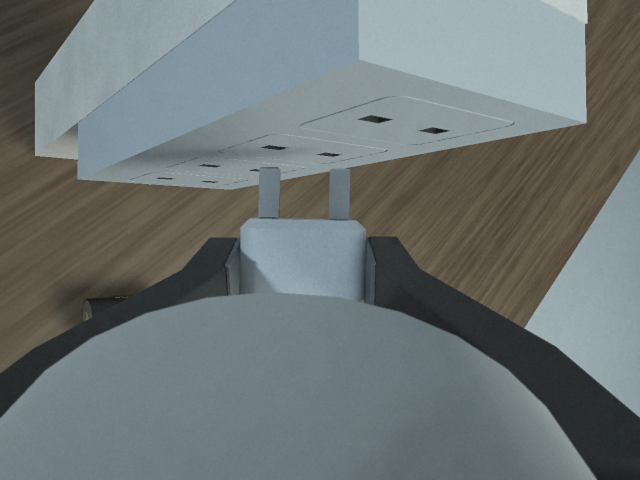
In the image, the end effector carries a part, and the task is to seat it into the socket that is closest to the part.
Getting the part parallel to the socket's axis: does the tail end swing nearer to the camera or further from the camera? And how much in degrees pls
nearer, 5 degrees

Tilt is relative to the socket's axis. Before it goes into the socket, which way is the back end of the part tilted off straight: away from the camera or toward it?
The back end is tilted 5° away from the camera.

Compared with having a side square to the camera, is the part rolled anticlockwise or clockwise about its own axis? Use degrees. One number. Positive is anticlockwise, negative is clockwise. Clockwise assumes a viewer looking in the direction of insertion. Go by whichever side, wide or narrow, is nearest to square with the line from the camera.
1

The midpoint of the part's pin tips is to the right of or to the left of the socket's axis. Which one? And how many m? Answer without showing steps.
right, 0.0006 m

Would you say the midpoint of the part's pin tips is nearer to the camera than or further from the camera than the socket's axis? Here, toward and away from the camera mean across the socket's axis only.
nearer

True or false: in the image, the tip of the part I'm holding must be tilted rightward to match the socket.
False

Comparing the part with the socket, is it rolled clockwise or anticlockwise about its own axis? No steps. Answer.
anticlockwise
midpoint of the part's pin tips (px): [304, 168]
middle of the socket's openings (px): [302, 151]
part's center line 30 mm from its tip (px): [302, 262]
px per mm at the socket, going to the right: 3.1
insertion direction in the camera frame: [-0.01, -1.00, 0.02]
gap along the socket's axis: 0.0064 m
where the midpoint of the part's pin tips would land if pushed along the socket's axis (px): [304, 148]
